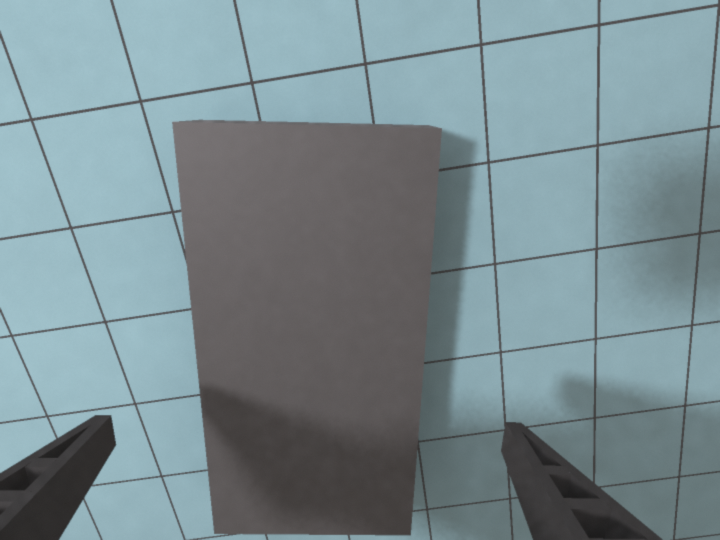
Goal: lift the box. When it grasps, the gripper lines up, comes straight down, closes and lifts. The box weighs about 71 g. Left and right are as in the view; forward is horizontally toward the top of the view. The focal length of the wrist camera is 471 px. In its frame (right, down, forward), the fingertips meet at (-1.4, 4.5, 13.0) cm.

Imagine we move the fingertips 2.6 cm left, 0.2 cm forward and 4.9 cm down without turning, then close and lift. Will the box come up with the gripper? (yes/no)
no

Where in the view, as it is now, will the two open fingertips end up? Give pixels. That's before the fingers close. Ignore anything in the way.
(106, 341) and (395, 346)

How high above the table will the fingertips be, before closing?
0.7 cm
